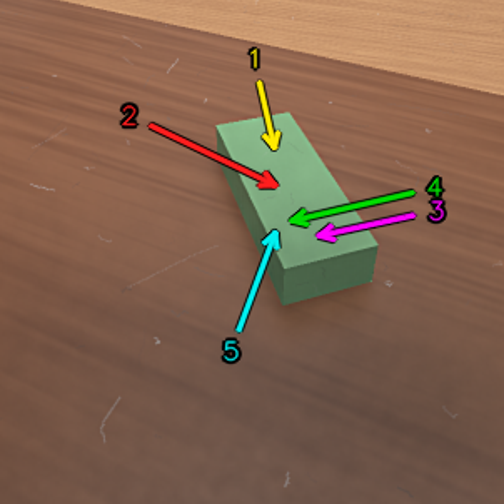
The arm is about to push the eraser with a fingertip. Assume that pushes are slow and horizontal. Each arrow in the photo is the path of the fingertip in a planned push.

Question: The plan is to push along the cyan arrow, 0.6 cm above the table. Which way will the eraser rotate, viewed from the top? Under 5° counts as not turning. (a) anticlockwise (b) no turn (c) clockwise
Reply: a
